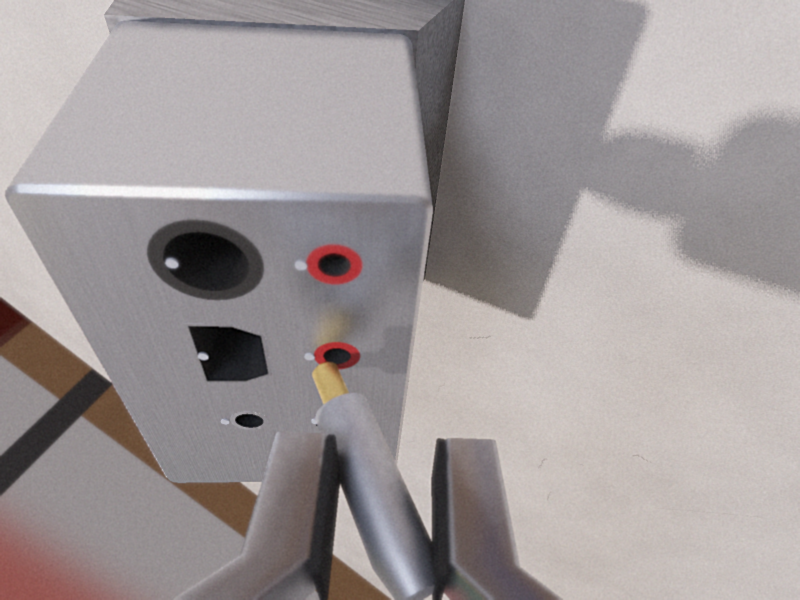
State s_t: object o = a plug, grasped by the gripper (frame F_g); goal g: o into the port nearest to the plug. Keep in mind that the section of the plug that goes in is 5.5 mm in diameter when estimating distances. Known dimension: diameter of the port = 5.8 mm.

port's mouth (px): (337, 356)
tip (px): (323, 368)
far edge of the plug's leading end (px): (323, 373)
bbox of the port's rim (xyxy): [323, 347, 351, 364]
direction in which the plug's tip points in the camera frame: [-0.40, -0.70, 0.59]
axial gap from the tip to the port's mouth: 2 mm
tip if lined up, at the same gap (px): (336, 362)
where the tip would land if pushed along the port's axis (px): (324, 361)
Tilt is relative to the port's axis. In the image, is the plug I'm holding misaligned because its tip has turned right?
No
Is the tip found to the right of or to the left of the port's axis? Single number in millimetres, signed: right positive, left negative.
-3
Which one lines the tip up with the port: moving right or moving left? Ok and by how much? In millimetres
right, 3 mm
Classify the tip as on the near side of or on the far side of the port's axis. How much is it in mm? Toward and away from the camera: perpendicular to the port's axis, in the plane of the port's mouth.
far side, 2 mm
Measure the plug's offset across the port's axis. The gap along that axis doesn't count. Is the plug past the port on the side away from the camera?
Yes
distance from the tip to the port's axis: 3 mm
